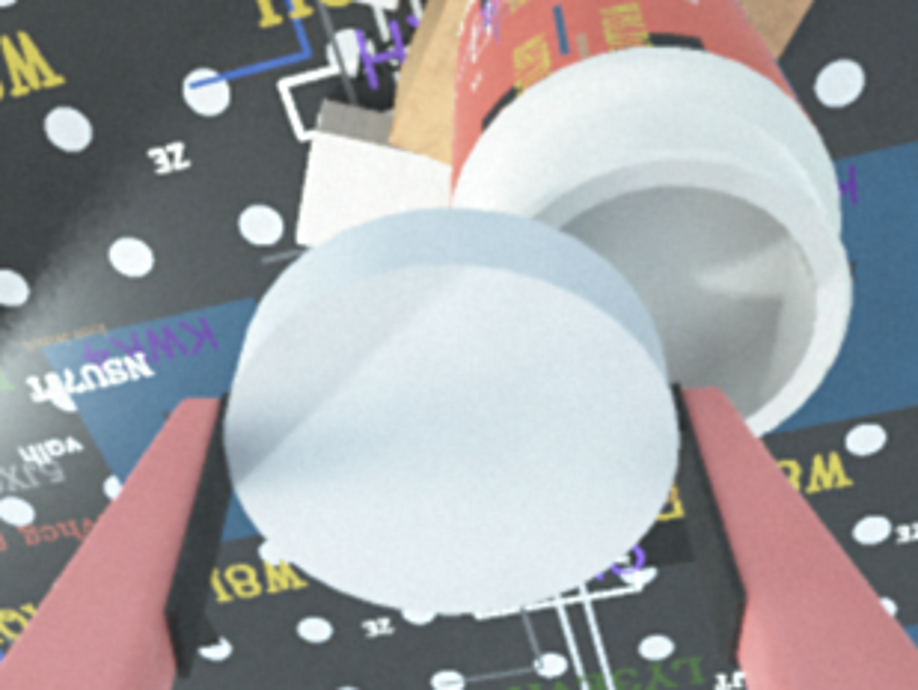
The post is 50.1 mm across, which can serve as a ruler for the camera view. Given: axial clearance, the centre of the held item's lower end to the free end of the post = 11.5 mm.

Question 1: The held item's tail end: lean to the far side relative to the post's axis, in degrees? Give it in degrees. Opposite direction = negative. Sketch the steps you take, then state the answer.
Leading end at (452, 394)
10 mm back along its center line: (451, 444)
If it were straight, that would be at (451, 442)
The difference has a component of 2.1 px to the far side
At about 6.59 px/mm, that's 2.1 / 6.59 = 0.3 mm
Its tail end leans asin(0.3 / 10) = 2° that way, so its leading end points to the near side
Answer: 2

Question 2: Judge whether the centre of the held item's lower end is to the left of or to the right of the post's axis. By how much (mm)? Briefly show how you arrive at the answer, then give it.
Leading end at (452, 394), post at (661, 327)
Gap along the axis ≈ 11.5 mm
Pushed straight on, it lands at (454, 345)
Its miss has a component of 207.6 px left
Scale that way ≈ 7.45 px/mm
Offset = 207.6 / 7.45 = 27.9 mm
Answer: 27.9 mm left

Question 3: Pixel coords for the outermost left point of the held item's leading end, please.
(248, 414)

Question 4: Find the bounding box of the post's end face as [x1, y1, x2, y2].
[481, 159, 844, 466]
